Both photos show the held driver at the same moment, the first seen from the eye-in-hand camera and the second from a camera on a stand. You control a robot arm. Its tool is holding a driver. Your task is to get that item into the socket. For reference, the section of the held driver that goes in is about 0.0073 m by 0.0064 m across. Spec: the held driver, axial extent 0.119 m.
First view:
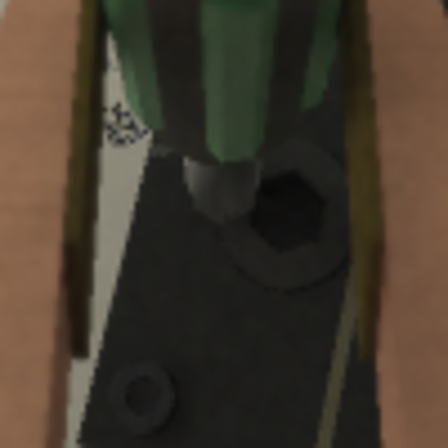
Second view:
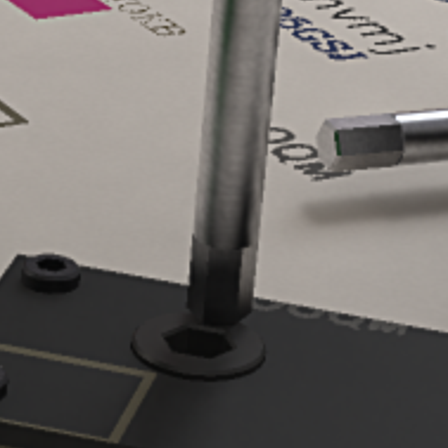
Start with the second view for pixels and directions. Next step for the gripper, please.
Swing the driver's upper end 3° away from the viewer, pivoting on its tip. Roll it 14° clockwise, as seen from its upper end. Move the driver 2 mm to the left and 7 mm toward the viewer. Then push it straight in.

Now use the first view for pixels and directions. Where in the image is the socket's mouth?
(288, 211)

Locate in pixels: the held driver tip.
(223, 188)

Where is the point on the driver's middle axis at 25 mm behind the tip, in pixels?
(223, 146)

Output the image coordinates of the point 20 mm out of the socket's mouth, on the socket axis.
(284, 177)

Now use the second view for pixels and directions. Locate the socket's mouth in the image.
(199, 340)

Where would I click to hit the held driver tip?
(218, 313)

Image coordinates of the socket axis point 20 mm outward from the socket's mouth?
(216, 174)

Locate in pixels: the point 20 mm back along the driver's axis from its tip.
(233, 153)

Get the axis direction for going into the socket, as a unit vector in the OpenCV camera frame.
[-0.11, 0.90, 0.42]

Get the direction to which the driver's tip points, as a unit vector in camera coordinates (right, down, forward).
[-0.10, 0.88, 0.46]

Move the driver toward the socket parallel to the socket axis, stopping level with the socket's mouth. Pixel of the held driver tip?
(218, 315)

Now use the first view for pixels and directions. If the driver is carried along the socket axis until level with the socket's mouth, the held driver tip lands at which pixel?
(223, 189)

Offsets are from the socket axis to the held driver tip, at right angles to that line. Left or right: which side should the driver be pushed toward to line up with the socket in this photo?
right

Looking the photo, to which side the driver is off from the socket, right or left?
Left
